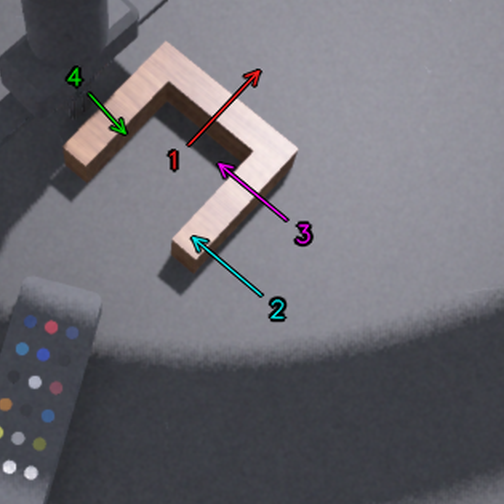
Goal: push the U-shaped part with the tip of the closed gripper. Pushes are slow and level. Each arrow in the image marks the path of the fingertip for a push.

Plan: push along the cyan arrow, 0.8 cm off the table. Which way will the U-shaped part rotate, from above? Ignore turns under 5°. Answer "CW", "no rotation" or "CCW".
CW
